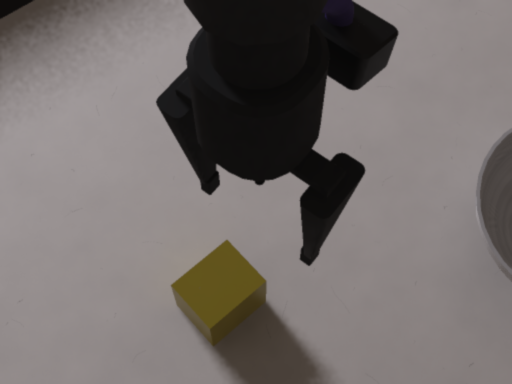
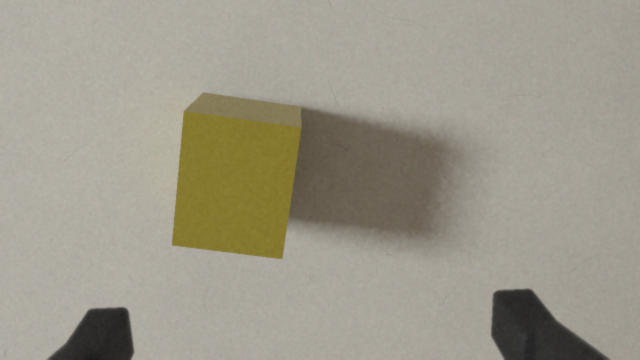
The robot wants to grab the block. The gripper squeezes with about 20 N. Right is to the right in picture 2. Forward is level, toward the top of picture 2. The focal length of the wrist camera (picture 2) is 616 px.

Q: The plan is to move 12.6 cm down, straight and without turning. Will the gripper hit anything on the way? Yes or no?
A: No
